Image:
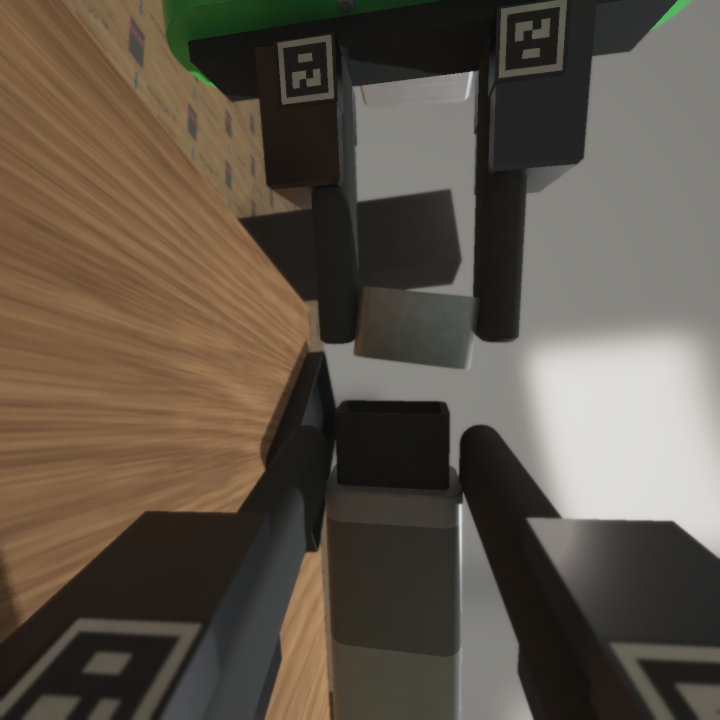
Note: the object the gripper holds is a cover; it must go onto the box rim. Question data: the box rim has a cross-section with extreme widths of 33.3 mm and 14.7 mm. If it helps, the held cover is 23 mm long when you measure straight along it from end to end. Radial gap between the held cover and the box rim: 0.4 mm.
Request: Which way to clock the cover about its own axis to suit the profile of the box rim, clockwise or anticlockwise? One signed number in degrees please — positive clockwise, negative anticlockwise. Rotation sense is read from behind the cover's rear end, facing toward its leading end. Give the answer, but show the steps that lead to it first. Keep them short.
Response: Across its leading end, its midline runs from (355, 352) to (467, 366)
Matched to the box rim, that would run from (355, 352) to (467, 366)
So it's rolled about 0°
=> 0

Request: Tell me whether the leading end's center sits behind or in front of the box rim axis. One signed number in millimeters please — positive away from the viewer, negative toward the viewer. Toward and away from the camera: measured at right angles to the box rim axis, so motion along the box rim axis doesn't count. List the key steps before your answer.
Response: Leading end at (410, 359), box rim at (392, 406)
Gap along the axis ≈ 12.2 mm
Pushed straight on, it lands at (410, 393)
Its miss has a component of 13.0 px away from the viewer
Scale that way ≈ 0.78 px/mm
Offset = 13.0 / 0.78 = 16.7 mm
=> 16.7

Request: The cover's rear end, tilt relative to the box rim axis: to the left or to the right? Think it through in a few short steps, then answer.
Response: Leading end at (410, 359)
20 mm back along its center line: (417, 301)
If it were straight, that would be at (409, 301)
The difference has a component of 7.7 px to the right
At about 2.98 px/mm, that's 7.7 / 2.98 = 2.6 mm
Its rear end leans asin(2.6 / 20) = 7° that way, so its leading end points to the left
=> Right

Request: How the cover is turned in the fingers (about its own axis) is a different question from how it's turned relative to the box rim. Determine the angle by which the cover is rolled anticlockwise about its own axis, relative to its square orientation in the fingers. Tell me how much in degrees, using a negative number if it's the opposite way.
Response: 1
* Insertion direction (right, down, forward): [0.02, 0.99, 0.12]
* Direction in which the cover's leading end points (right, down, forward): [-0.10, 0.99, 0.13]
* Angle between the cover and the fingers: 9 degrees
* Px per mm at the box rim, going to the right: 3.3
